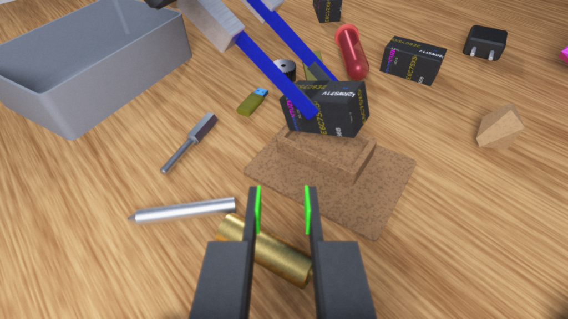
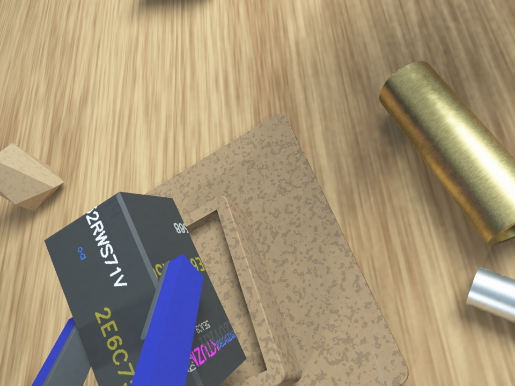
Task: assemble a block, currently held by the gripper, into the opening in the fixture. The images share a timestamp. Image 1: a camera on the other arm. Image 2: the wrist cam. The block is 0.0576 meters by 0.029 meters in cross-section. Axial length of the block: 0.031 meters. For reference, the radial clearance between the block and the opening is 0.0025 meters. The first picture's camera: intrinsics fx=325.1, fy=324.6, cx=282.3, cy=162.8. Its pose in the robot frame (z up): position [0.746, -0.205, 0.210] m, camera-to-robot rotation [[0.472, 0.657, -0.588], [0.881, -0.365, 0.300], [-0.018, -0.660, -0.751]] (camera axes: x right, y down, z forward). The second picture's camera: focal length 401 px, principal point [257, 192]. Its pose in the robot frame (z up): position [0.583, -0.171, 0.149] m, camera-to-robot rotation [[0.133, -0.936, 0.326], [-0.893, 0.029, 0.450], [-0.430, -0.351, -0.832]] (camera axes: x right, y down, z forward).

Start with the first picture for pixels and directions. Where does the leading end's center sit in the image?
[328, 124]

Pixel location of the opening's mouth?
[326, 138]

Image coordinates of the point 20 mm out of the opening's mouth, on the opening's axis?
[328, 120]

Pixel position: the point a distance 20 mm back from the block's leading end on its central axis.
[323, 102]

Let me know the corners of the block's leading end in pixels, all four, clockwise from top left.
[307, 112], [368, 117], [353, 138], [291, 130]

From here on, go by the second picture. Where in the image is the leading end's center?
[174, 293]

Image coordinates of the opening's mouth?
[201, 300]

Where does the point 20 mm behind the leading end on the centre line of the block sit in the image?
[139, 304]

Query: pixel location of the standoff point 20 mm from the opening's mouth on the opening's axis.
[167, 292]

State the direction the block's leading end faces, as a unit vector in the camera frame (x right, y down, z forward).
[0.31, 0.08, 0.95]

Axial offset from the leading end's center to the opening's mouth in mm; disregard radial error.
16.5 mm

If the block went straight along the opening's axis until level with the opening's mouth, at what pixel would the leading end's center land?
[201, 299]

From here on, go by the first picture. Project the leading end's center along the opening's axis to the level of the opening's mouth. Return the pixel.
[326, 138]

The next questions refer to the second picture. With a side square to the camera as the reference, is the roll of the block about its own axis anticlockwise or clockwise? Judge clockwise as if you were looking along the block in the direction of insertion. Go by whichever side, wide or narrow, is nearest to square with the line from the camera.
Anticlockwise

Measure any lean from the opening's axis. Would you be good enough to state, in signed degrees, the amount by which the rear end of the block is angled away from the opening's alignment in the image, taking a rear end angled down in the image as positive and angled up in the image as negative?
+15.3°

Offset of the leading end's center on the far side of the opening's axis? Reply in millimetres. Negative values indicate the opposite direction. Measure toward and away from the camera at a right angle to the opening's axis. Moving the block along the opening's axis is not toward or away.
0.1

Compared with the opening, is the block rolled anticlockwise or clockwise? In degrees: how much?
1.1° anticlockwise

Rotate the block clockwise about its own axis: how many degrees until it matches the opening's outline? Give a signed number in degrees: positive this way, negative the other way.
1.1

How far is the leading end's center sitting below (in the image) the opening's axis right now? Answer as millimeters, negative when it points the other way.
-0.3

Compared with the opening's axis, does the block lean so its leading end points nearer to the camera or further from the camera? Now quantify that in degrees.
10.8° further
